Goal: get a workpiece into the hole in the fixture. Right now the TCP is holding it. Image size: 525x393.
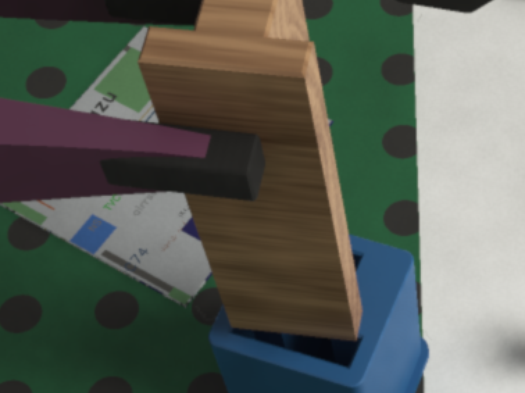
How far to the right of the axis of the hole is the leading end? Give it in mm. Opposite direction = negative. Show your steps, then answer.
Leading end at [306, 281], hole at [312, 296]
Gap along the axis ≈ 5.6 mm
Pushed straight in, it lands at [308, 294]
Its miss has a component of 2.8 px left
Scale that way ≈ 4.43 px/mm
Offset = 2.8 / 4.43 = 0.6 mm
Answer: -0.6
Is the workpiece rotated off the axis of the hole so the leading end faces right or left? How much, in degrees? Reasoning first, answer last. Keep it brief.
Leading end at [306, 281]
50 mm back along its center line: [271, 141]
If it were straight, that would be at [275, 144]
The difference has a component of 3.1 px left
At about 5.27 px/mm, that's 3.1 / 5.27 = 0.6 mm
Its upper end leans asin(0.6 / 50) = 1° that way, so its leading end points right
Answer: Right, 1°
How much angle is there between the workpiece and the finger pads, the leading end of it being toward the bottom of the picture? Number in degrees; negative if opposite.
1
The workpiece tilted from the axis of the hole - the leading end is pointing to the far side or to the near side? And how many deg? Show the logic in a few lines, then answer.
Leading end at [306, 281]
50 mm back along its center line: [271, 141]
If it were straight, that would be at [275, 144]
The difference has a component of 3.6 px to the far side
At about 4.26 px/mm, that's 3.6 / 4.26 = 0.8 mm
Its upper end leans asin(0.8 / 50) = 1° that way, so its leading end points to the near side
Answer: Near side, 1°
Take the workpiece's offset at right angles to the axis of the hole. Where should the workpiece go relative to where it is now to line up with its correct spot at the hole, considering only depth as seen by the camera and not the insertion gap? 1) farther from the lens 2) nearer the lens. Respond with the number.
2
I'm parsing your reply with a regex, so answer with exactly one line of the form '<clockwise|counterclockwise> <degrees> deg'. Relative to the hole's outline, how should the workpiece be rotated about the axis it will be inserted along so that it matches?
clockwise 11 deg
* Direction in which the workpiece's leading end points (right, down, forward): [0.02, 0.44, 0.90]
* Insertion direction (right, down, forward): [0.01, 0.42, 0.91]
